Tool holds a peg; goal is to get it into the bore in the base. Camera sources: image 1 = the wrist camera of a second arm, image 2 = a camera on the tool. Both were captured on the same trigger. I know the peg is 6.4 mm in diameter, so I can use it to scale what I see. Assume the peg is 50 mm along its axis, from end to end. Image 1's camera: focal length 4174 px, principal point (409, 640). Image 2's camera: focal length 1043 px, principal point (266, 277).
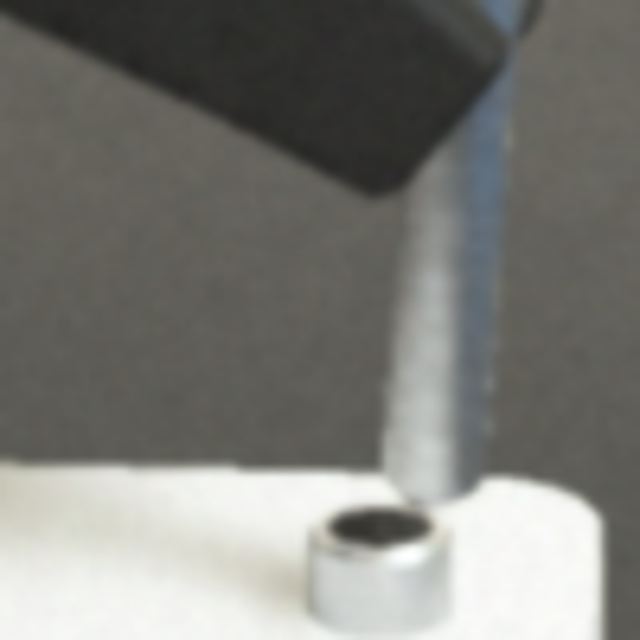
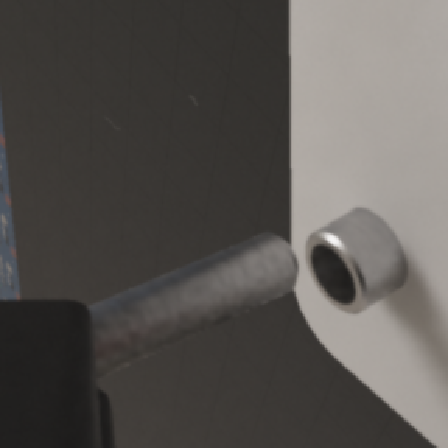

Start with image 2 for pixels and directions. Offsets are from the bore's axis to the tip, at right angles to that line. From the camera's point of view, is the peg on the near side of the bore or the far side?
The far side.

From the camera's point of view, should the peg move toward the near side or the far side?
Toward the near side.

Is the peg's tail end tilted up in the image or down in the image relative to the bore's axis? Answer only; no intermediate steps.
up

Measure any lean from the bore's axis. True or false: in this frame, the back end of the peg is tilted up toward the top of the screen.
True

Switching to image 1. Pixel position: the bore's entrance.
(380, 527)

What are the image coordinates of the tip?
(432, 493)

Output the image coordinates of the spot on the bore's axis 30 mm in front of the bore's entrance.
(376, 71)

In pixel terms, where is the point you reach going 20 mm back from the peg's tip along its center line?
(453, 199)

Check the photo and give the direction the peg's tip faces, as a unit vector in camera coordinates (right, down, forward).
[-0.06, 0.87, 0.49]

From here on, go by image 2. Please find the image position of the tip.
(285, 258)

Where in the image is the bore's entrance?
(332, 274)

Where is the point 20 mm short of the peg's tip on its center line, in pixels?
(106, 336)

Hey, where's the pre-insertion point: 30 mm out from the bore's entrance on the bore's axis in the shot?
(74, 431)

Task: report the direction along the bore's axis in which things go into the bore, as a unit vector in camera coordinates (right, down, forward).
[0.78, -0.46, 0.43]

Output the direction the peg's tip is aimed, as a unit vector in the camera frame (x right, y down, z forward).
[0.82, -0.36, 0.44]

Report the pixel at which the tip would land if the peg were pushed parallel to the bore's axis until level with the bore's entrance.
(310, 244)

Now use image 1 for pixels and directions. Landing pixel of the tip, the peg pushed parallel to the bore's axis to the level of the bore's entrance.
(432, 539)

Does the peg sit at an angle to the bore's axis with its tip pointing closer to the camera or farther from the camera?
farther

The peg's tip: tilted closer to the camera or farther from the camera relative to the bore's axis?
farther
